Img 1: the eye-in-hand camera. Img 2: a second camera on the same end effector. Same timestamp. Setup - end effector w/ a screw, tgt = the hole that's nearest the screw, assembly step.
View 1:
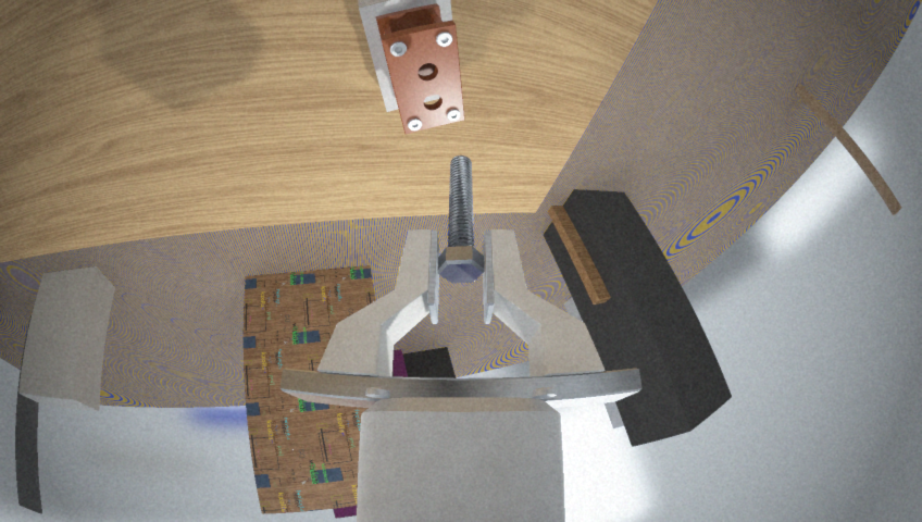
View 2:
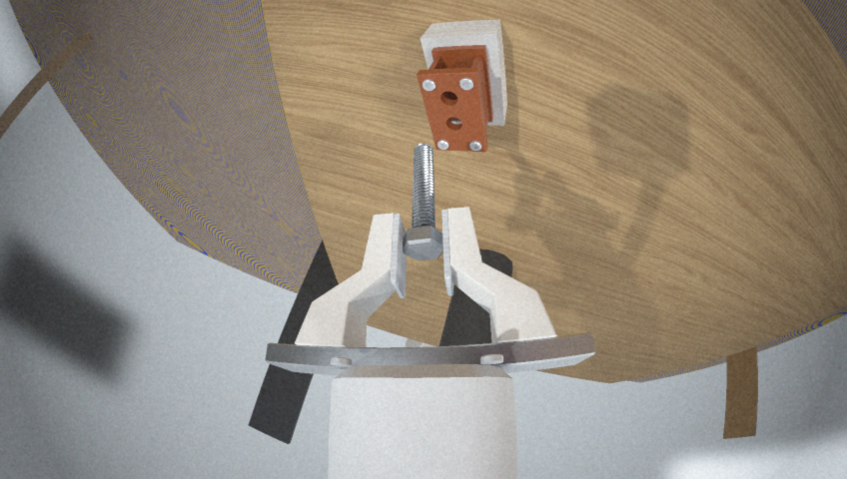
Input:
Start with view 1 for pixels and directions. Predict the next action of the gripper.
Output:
Swing the screw's back end 14.7 deg right and 4.8 deg to the far side, pivoting on its tip. Shift the screw 1 mm left and 2 mm to the near side. Then push it straight in.

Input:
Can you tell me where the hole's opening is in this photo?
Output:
(433,102)

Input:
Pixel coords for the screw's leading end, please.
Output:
(460,162)

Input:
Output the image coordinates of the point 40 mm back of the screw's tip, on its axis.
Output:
(460,254)

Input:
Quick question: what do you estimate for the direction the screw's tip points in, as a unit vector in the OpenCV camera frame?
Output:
[0.00, -0.85, 0.53]

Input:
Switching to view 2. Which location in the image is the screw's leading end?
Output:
(423,150)

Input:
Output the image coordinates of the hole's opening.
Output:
(449,98)

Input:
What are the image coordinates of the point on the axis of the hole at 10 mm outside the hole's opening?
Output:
(444,109)

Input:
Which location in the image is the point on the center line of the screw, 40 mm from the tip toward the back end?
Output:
(423,233)

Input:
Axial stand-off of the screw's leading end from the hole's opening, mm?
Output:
41 mm

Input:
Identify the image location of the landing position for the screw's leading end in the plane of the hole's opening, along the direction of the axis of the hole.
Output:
(445,95)

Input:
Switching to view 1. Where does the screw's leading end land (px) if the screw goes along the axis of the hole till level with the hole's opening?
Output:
(436,104)

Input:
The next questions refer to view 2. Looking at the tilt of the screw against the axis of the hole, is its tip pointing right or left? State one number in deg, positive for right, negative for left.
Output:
-14.4

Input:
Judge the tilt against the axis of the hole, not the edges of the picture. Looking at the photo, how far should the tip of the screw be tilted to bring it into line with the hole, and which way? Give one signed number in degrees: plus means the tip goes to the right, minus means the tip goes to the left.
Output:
14.4°
